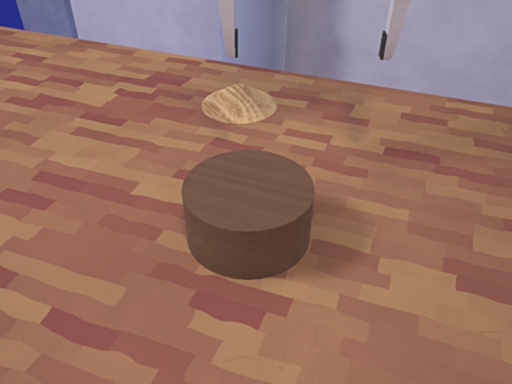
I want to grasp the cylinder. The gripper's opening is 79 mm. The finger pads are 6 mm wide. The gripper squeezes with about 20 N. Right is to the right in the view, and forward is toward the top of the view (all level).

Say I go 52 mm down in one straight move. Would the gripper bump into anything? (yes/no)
no
